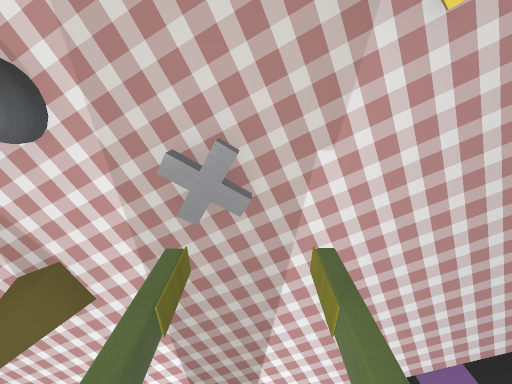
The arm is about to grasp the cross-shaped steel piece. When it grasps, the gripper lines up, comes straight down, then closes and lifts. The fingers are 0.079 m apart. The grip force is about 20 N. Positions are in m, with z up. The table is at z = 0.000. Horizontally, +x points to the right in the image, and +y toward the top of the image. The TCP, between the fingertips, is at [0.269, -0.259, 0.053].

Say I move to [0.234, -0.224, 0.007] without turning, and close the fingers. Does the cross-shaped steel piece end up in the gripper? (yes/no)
yes

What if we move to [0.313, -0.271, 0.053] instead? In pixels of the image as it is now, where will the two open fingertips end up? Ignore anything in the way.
[257, 273] and [374, 273]

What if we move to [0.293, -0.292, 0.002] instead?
[235, 249] and [319, 248]

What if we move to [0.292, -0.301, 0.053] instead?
[228, 304] and [336, 304]

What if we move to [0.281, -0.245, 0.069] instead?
[198, 259] and [342, 258]

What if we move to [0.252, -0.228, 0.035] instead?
[166, 204] and [284, 203]

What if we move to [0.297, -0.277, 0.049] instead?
[234, 275] and [346, 275]
